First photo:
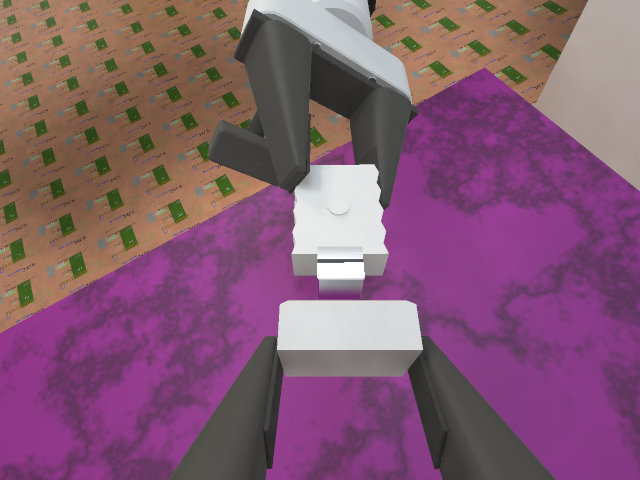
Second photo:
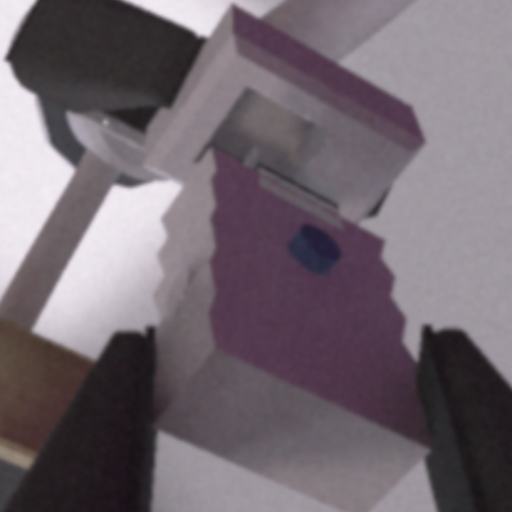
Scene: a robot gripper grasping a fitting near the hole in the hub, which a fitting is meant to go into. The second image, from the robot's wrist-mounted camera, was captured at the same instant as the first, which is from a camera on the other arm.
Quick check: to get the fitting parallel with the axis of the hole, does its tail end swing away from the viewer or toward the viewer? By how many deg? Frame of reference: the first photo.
0 degrees
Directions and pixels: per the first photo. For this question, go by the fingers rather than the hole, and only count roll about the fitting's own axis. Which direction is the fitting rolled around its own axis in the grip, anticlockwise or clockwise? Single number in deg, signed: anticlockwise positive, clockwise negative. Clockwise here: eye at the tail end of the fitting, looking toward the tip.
-32
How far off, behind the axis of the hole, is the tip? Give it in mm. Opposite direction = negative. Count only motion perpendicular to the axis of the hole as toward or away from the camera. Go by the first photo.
-3.1
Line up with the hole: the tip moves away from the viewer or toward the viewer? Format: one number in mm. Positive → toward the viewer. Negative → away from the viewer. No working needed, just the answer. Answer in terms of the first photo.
-3.1
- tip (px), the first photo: (340, 290)
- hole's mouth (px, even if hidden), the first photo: (331, 316)
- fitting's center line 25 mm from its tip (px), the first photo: (337, 230)
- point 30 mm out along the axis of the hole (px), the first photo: (329, 242)
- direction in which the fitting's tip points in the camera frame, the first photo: [0.00, 0.83, -0.55]
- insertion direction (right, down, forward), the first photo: [0.00, 0.84, -0.55]
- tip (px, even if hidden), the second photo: (270, 195)
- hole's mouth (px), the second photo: (263, 148)
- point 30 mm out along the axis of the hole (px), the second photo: (271, 252)
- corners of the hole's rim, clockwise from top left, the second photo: (247, 87), (332, 134), (277, 205), (194, 162)
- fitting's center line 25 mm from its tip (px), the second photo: (279, 290)
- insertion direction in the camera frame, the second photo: [0.00, -0.45, 0.89]
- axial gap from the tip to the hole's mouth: 8.6 mm
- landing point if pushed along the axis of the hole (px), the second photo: (268, 169)
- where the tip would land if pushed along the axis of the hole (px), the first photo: (340, 313)
